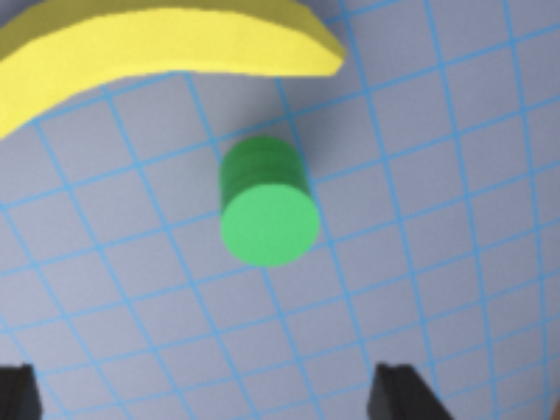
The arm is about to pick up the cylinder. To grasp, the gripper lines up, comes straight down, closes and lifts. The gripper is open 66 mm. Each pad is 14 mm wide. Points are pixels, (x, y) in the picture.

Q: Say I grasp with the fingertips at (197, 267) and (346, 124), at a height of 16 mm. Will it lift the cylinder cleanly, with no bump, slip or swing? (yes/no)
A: yes
